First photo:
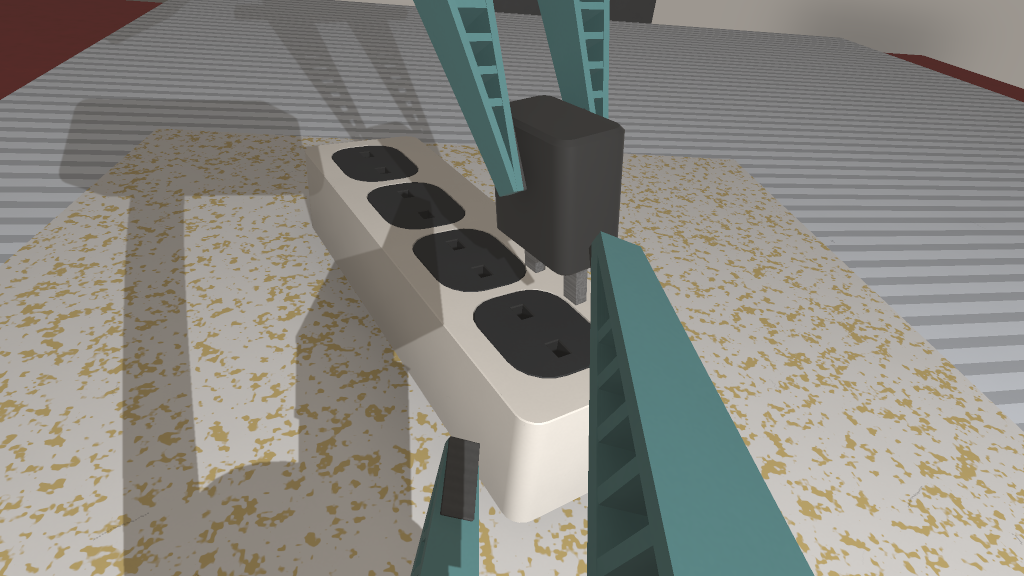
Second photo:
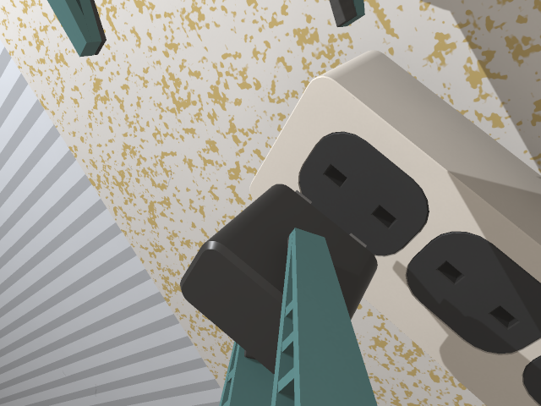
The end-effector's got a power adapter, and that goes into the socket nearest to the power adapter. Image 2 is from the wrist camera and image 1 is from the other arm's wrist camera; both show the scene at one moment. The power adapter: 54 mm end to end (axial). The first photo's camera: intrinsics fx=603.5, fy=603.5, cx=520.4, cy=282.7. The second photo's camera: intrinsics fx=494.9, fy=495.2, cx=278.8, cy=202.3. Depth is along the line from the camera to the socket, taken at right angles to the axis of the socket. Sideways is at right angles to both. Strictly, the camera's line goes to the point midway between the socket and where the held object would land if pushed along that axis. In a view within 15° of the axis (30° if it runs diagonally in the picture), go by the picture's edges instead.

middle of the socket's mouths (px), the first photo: (539, 329)
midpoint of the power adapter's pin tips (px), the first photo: (554, 283)
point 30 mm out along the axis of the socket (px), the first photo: (550, 252)
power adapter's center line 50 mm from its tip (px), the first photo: (554, 130)
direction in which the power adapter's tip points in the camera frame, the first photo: [0.03, 0.83, 0.55]
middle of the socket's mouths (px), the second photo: (359, 196)
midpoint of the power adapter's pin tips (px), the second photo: (328, 220)
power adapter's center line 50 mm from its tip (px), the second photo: (259, 308)
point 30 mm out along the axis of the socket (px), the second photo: (320, 237)
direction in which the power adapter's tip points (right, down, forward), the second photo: [0.42, -0.39, 0.82]
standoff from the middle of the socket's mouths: 19.2 mm
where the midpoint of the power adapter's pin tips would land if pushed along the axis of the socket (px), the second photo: (352, 196)
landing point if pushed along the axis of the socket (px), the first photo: (546, 331)
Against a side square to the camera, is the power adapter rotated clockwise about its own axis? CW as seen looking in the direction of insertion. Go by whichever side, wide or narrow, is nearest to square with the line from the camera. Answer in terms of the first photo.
no
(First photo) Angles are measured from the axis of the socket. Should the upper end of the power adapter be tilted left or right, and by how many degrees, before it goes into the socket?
Right, 7 degrees
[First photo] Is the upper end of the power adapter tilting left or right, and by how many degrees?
Left, 7 degrees
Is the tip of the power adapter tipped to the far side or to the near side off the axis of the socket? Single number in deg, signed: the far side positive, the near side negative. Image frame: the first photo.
1
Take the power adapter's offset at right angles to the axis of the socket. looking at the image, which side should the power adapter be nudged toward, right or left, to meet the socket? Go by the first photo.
left
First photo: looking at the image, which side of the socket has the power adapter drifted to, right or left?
right
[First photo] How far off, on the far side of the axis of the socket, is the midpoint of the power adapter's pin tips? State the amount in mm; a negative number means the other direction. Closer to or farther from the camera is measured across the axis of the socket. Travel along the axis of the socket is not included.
-0.4
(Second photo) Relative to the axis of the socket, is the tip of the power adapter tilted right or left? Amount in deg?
left, 3°
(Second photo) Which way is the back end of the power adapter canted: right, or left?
It's canted right.
